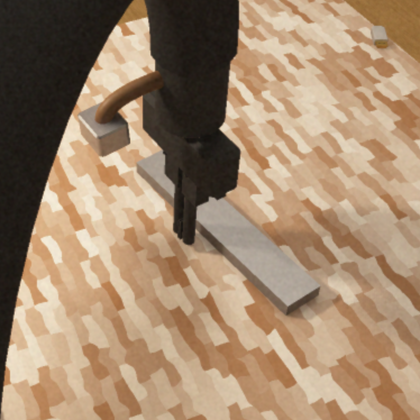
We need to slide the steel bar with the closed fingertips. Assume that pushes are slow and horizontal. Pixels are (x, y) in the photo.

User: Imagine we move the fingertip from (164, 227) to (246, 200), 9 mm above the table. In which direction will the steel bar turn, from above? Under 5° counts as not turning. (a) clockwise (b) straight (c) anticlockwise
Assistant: a
